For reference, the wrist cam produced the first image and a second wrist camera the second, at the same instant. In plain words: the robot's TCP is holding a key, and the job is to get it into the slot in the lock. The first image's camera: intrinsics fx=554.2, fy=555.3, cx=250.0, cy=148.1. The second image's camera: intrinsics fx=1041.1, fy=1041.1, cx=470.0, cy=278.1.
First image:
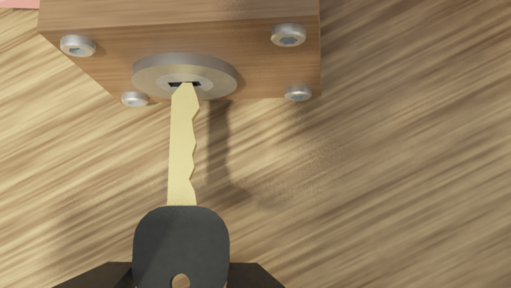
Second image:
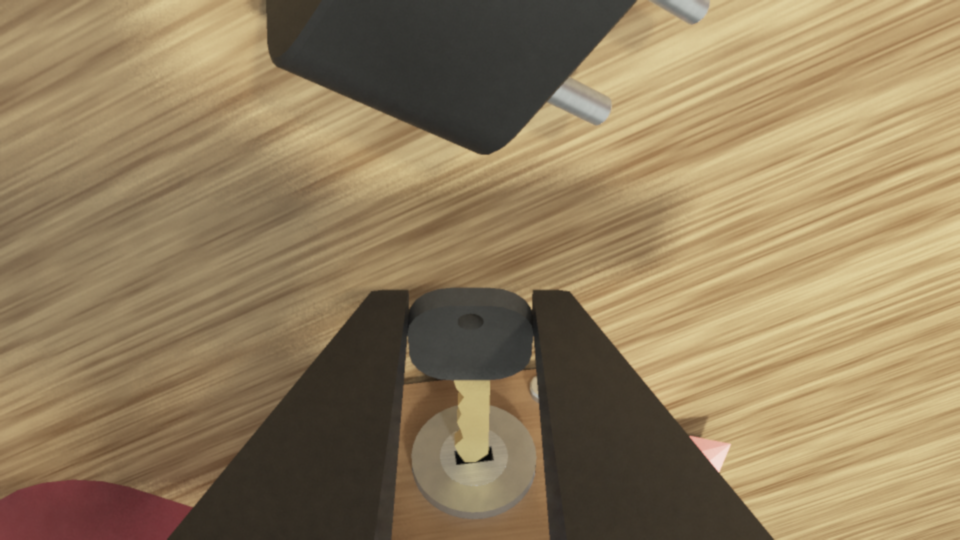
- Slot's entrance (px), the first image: (184, 84)
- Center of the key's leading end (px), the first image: (187, 84)
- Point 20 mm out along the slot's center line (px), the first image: (181, 174)
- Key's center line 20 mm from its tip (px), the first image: (184, 175)
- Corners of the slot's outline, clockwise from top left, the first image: (167, 82), (198, 80), (201, 85), (171, 87)
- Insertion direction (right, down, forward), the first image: [0.01, -0.97, 0.23]
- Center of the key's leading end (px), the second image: (470, 455)
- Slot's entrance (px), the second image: (473, 455)
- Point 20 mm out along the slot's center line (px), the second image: (474, 394)
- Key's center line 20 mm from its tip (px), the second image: (470, 394)
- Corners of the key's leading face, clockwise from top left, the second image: (465, 449), (475, 449), (475, 461), (465, 461)
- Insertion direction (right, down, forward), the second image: [0.00, 0.65, 0.76]
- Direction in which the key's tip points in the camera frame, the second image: [0.00, 0.65, 0.76]
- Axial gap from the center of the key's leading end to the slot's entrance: 0.1 mm
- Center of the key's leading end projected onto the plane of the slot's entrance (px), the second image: (470, 456)
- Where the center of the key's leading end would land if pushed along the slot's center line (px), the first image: (187, 83)
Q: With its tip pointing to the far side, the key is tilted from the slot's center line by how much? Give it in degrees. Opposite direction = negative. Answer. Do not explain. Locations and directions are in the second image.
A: 0.0
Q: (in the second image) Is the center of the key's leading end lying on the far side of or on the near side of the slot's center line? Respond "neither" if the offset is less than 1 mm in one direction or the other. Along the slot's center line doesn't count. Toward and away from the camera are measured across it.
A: neither
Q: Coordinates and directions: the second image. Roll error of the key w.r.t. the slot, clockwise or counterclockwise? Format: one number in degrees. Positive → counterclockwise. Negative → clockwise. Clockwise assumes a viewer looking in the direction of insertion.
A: -8.3
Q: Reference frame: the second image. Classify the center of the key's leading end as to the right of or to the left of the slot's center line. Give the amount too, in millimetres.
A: 0.7 mm left
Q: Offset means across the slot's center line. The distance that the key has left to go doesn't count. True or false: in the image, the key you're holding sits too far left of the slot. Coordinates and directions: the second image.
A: True
